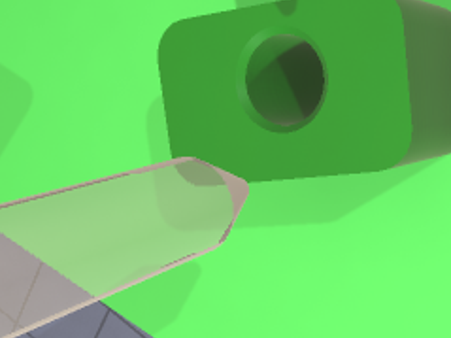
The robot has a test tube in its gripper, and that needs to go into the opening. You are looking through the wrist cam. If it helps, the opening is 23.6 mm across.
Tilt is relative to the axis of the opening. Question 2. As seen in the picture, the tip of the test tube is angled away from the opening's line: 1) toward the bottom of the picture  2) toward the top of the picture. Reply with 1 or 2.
2

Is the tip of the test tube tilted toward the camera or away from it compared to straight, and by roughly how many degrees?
Toward the camera, 3°

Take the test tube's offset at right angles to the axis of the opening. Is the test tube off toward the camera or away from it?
toward

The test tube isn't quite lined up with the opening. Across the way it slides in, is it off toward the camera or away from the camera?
toward

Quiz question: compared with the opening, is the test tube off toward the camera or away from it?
Toward it

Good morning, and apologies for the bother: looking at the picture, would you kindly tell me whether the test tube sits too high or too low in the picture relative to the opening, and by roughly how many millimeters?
Too low, by 25.0 mm

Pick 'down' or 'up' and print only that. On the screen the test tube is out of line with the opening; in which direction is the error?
down

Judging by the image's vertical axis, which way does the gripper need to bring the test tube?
Up
